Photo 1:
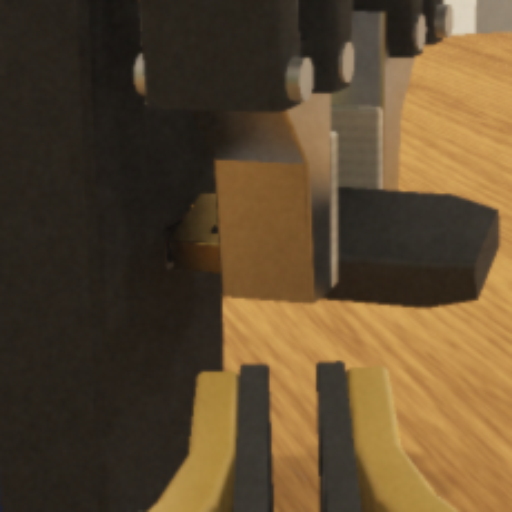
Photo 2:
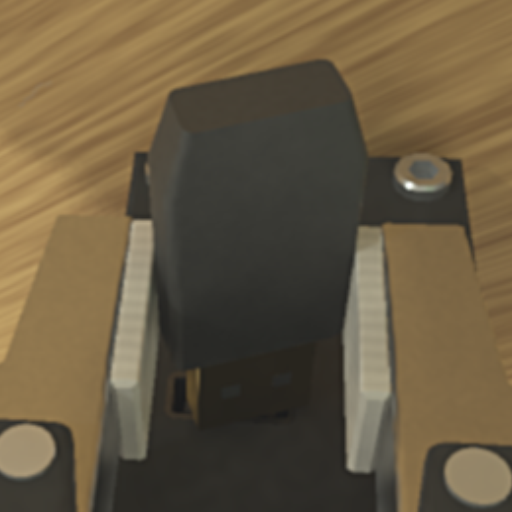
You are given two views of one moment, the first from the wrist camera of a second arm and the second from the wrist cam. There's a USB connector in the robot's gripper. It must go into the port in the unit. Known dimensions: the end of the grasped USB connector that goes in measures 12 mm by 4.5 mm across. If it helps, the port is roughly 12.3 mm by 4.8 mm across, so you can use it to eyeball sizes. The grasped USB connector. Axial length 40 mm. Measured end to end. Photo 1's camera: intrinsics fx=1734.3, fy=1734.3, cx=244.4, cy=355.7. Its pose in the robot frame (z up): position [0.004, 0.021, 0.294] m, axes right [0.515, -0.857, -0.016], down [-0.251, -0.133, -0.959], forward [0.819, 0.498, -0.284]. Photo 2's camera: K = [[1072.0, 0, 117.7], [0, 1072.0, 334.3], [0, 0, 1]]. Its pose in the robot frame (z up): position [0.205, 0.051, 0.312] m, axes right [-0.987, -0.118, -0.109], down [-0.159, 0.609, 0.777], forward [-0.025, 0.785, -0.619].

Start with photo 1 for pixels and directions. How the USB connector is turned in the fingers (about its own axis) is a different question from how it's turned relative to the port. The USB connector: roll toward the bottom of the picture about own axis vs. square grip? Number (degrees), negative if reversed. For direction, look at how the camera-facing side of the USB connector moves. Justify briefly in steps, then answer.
Across its tip, its midline runs from x=184, y=215 to x=188, y=245
Square in the fingers, that would run from x=186, y=213 to x=186, y=247
So it's rolled about 20° toward the bottom of the picture
Answer: 20
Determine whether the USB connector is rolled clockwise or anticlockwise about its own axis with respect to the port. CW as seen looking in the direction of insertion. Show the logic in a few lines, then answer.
Across its tip, its midline runs from x=184, y=215 to x=188, y=245
Matched to the port, that would run from x=186, y=213 to x=186, y=247
So it's rolled about 20° anticlockwise
Answer: Anticlockwise
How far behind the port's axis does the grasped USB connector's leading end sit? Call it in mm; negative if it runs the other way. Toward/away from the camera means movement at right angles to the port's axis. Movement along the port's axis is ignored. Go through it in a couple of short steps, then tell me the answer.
Photo 1: tip at x=186, y=230, port at x=184, y=236
Photo 2: tip at x=247, y=402, port at x=230, y=397
Let g be the gap along the axis, d the offset away from photo 1's camera, and s the offset downward in photo 1
s ≈ -0.7 mm
In photo 1 it looks 0.2 mm out along the axis: 0.93 g + 0.37 d = 0.2
In photo 2 it looks 1.8 mm across the axis (right is positive): -0.97 d + 0.26 s = 1.8
Solving: g = 1.0 mm, d = -2.0 mm
Answer: -2.0
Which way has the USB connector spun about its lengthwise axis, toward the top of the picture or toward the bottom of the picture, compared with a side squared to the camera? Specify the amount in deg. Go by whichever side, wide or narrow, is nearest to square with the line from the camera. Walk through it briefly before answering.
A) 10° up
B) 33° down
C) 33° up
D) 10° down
Across its tip, its midline runs from x=184, y=215 to x=188, y=245
Square to the camera, that would run from x=187, y=213 to x=185, y=247
So it's rolled about 33° toward the bottom of the picture
Answer: B
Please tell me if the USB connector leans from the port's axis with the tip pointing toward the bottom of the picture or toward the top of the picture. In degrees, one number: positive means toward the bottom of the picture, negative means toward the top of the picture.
-1
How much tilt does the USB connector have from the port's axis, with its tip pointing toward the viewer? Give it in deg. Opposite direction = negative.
0
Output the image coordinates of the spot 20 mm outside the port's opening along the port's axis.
x=330, y=245
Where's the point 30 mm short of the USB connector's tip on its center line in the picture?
x=411, y=248
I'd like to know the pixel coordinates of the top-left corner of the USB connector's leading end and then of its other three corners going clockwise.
x=199, y=192, x=204, y=221, x=172, y=270, x=167, y=240
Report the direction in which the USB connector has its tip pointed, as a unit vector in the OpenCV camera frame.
[-0.94, -0.10, 0.33]
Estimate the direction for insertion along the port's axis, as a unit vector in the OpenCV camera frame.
[-0.94, -0.08, 0.34]
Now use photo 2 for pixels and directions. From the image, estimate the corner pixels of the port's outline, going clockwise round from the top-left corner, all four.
x=174, y=376, x=289, y=382, x=288, y=419, x=170, y=413
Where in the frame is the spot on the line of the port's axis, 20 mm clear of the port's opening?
x=232, y=270
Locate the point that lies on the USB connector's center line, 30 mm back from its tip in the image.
x=255, y=188
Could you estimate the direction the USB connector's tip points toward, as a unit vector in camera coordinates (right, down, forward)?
[0.07, 0.64, 0.77]
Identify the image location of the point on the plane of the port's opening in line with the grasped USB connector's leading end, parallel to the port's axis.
x=247, y=407
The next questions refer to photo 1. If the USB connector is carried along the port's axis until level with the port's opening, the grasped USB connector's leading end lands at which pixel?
x=179, y=230
